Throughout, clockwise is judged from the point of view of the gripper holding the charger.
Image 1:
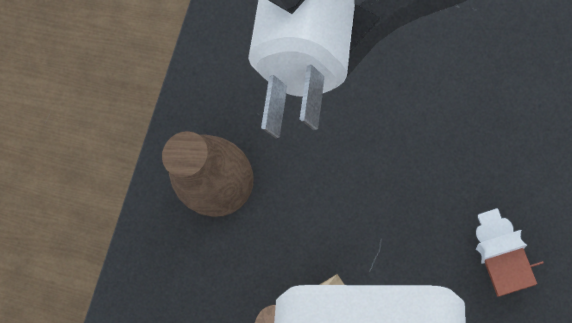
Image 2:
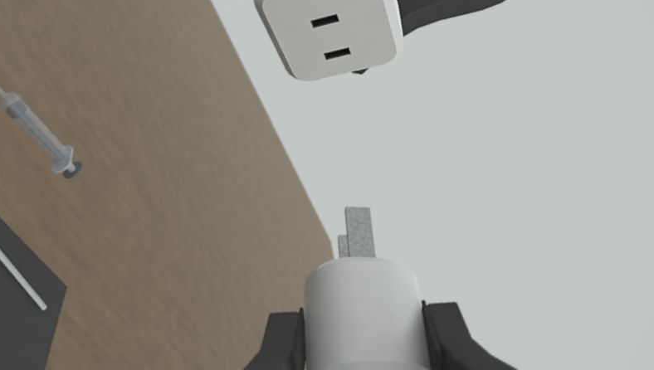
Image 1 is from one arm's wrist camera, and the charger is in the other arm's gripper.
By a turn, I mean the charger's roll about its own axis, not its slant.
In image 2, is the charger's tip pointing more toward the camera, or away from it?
away
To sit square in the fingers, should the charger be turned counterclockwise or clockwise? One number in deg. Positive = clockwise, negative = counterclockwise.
-12
